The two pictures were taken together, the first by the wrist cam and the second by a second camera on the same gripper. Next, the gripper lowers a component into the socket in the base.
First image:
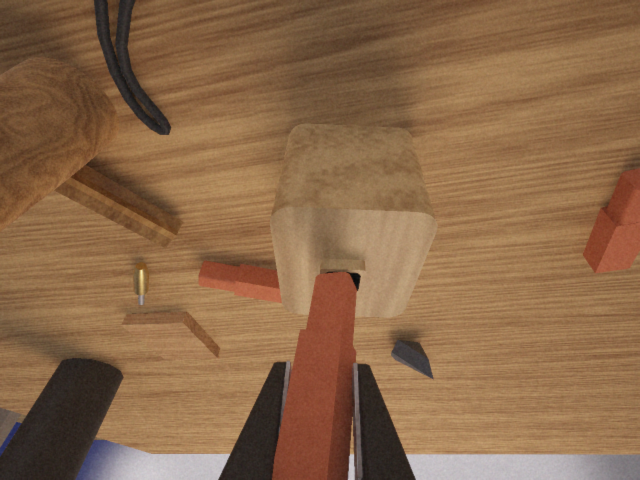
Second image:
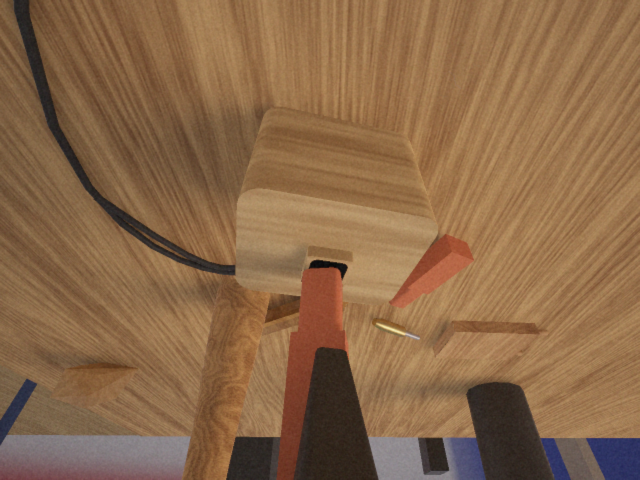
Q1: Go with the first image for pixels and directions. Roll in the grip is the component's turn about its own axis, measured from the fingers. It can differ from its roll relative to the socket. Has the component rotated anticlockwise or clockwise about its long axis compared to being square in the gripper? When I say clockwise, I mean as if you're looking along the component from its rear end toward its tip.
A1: Anticlockwise

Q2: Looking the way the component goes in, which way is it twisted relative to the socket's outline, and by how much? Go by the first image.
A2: Counterclockwise, 20.0°

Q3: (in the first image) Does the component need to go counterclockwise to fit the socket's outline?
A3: No

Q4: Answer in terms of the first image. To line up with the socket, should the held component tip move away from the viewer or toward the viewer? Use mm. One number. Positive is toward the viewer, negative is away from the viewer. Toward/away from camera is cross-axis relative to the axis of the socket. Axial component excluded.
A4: -0.9

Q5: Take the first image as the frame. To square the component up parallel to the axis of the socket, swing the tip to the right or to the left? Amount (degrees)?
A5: 5.3° left

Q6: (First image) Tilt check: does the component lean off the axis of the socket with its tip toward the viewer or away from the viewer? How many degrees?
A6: 0.0°
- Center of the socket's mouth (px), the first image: (341, 282)
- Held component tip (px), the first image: (336, 283)
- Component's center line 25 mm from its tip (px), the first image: (327, 355)
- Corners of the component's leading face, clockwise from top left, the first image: (314, 274), (348, 271), (357, 291), (326, 293)
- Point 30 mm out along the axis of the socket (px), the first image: (341, 372)
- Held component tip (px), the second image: (323, 277)
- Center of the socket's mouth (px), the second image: (326, 272)
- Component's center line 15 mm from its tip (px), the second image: (321, 320)
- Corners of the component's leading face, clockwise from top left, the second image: (302, 269), (338, 267), (341, 285), (308, 286)
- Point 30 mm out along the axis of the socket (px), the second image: (325, 364)
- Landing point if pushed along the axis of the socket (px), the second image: (323, 275)
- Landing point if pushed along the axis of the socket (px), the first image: (336, 281)
